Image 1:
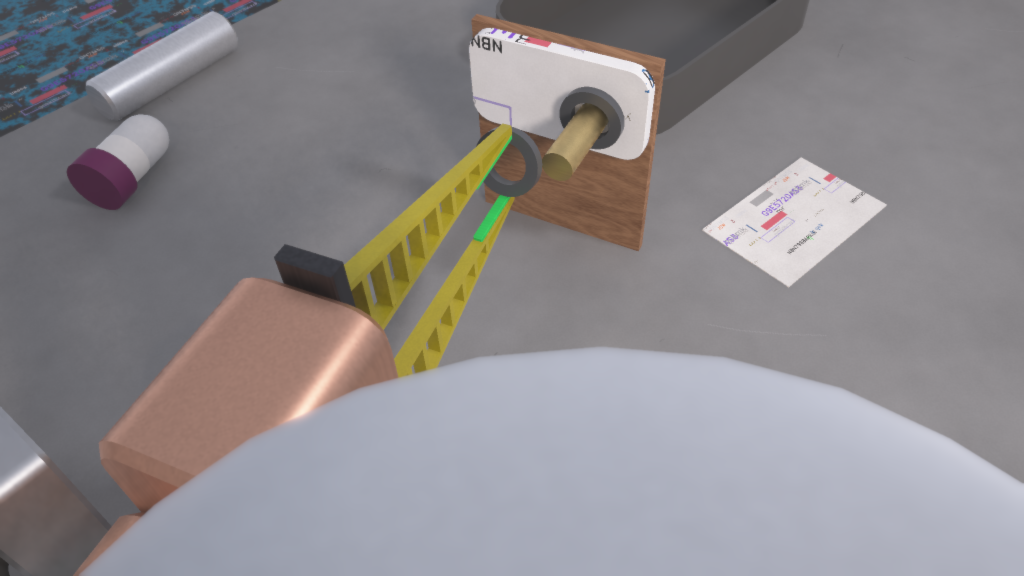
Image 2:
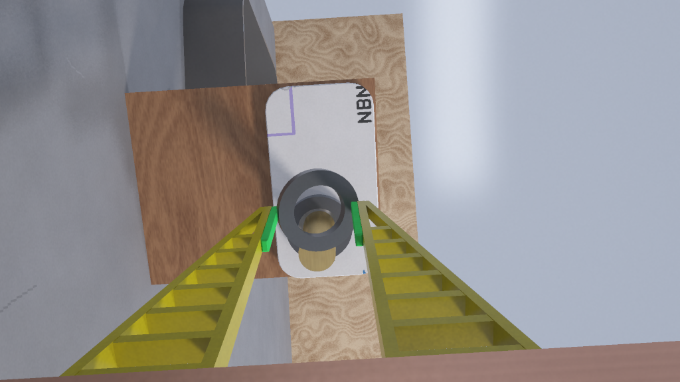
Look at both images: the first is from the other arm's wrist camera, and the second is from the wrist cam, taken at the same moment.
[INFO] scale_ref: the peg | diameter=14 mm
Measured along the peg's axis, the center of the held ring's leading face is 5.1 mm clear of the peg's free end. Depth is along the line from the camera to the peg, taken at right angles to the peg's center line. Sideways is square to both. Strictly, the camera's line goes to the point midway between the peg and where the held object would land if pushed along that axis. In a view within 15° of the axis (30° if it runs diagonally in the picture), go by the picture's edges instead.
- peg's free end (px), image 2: [317, 254]
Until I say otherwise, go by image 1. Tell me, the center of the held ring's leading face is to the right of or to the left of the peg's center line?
left
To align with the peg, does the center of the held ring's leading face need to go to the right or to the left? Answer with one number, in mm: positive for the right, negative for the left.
17.0
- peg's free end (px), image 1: [556, 167]
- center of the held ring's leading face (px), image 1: [510, 160]
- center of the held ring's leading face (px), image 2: [316, 208]
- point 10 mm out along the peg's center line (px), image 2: [316, 263]
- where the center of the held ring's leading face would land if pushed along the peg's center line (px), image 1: [516, 152]
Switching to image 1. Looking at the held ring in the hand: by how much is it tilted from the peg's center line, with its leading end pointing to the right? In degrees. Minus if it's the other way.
8.0
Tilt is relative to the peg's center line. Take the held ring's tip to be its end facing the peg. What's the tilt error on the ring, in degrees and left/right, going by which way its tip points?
8.0° right
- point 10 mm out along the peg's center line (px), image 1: [546, 181]
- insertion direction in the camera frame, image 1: [0.45, -0.68, 0.58]
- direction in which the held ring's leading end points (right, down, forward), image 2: [-0.29, -0.18, 0.94]
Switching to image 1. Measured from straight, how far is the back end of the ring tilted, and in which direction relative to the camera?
14.5°, toward the camera
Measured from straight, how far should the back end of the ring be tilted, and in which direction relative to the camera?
14.5°, away from the camera
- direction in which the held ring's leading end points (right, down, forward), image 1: [0.44, -0.46, 0.77]
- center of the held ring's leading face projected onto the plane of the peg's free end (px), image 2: [316, 205]
